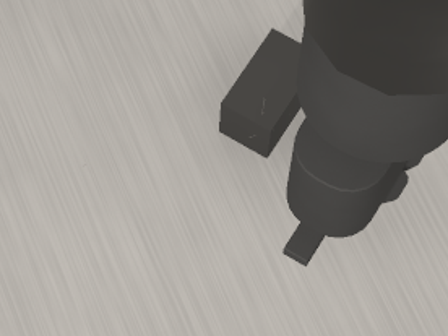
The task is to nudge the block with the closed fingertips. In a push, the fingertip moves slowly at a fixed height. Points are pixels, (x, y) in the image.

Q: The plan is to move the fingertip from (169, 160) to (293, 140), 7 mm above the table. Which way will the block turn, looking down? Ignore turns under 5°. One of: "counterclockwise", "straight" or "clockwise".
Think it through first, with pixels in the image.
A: In the image, it goes mostly right.
The center of mass is at (269, 93). Projected to the push's height, it's at (268, 100).
The push's line passes below the center of mass.
Pushing right, below the center of mass, turns it counterclockwise.
Answer: counterclockwise
